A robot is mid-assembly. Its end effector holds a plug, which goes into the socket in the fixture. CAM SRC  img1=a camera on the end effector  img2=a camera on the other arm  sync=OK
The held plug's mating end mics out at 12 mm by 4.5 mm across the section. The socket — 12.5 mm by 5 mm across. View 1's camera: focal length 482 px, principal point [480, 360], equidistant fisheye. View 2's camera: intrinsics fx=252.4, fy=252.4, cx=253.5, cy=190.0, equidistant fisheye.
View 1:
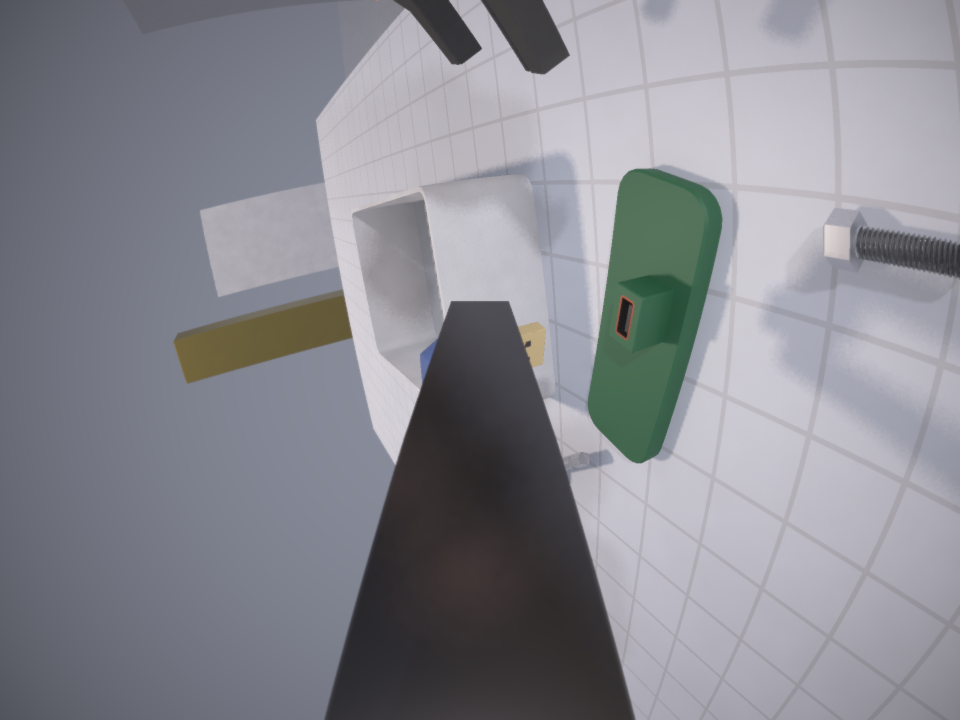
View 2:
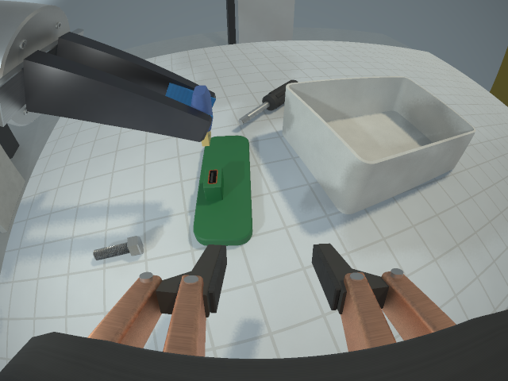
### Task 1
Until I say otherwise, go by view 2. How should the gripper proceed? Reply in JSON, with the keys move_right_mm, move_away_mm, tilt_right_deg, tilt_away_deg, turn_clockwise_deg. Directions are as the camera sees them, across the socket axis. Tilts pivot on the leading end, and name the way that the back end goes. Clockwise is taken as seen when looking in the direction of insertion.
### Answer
{"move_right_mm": 0.1, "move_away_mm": -0.1, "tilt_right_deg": 0, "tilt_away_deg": 0, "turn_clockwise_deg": 0}
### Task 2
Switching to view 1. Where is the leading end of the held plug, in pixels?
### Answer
[540, 343]
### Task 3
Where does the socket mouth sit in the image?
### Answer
[624, 318]
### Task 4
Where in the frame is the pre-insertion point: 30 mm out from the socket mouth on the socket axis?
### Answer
[545, 341]
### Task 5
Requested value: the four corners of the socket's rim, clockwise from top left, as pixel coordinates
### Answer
[622, 296], [633, 303], [626, 338], [616, 331]
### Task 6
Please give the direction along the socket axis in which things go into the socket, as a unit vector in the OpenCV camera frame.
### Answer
[0.89, -0.26, 0.37]
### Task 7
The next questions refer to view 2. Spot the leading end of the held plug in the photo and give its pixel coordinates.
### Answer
[206, 140]
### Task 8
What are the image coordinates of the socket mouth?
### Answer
[212, 176]
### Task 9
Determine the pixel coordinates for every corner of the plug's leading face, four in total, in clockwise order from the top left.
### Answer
[204, 134], [211, 134], [209, 146], [202, 146]
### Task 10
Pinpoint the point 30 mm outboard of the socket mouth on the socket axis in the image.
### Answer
[207, 142]
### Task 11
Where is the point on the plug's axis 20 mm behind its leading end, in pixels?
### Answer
[202, 112]
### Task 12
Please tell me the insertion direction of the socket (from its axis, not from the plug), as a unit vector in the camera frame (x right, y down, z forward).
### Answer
[0.00, 0.66, 0.75]
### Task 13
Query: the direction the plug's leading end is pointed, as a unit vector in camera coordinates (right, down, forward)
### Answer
[0.00, 0.66, 0.75]
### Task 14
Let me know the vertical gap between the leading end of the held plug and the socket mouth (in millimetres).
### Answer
31.7
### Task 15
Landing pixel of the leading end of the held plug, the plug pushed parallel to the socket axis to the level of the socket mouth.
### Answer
[212, 176]
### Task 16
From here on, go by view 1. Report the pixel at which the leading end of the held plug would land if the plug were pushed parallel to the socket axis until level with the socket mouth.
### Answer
[624, 318]
